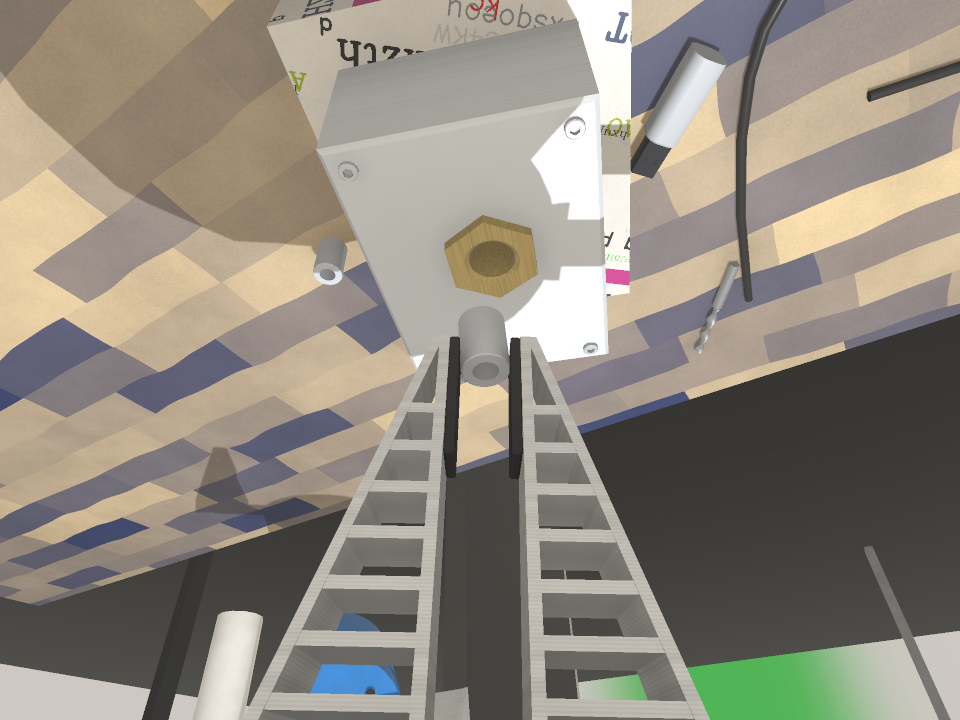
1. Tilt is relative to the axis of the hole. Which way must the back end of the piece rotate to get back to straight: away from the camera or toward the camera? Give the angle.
Away from the camera, 4.3°
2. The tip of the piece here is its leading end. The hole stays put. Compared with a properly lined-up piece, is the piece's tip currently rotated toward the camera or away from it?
The tip is rotated 4.3° away from the camera.
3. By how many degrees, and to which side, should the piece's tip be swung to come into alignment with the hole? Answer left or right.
2.6 degrees, right
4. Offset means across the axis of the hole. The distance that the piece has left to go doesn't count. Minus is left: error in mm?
-3.2 mm
